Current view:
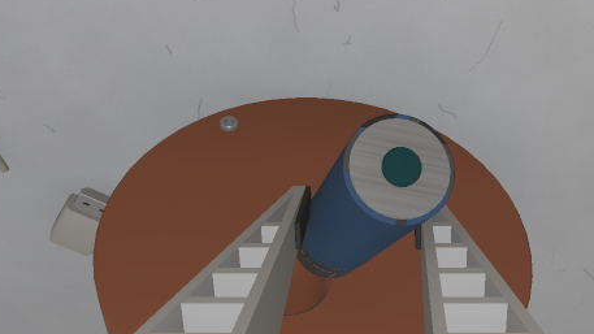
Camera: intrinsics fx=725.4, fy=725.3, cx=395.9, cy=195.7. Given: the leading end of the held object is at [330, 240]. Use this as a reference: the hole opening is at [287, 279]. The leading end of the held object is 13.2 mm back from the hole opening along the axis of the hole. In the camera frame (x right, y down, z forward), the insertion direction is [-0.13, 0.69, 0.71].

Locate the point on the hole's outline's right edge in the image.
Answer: [325, 281]
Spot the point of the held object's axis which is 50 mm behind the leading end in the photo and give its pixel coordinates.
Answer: [378, 191]
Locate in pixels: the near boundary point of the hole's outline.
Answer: [284, 311]
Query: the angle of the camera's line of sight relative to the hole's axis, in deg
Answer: 37°
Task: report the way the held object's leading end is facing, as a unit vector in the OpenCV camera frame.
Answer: [-0.26, 0.23, 0.94]
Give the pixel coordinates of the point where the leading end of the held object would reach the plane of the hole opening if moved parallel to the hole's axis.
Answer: [327, 274]
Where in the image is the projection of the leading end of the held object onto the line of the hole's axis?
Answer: [288, 245]
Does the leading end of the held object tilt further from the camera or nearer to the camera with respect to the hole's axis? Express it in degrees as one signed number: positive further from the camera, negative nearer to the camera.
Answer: 30
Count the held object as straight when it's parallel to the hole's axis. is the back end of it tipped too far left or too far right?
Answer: right
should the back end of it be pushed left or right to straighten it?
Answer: left
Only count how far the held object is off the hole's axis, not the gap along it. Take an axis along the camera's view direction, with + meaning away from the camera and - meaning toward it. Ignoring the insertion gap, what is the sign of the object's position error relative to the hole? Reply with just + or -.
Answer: +
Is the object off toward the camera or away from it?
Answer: away
